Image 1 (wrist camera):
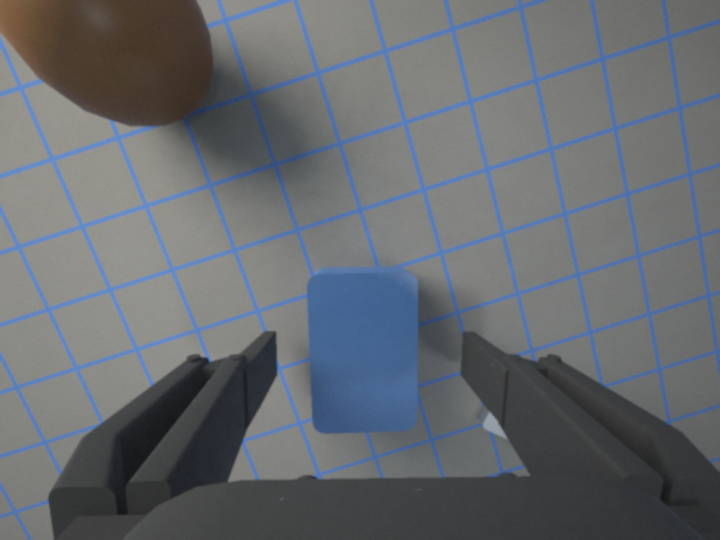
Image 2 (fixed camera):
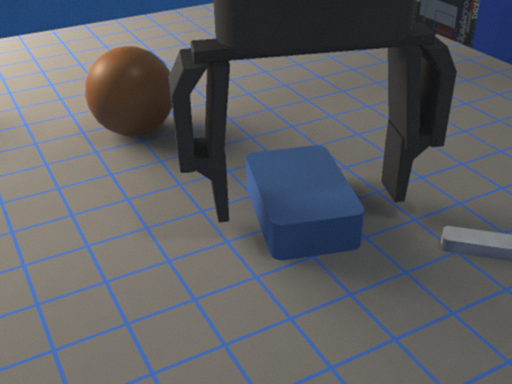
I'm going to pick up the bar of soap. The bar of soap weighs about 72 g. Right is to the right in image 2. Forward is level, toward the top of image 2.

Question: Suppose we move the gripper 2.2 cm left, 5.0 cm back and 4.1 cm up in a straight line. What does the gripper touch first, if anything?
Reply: Nothing
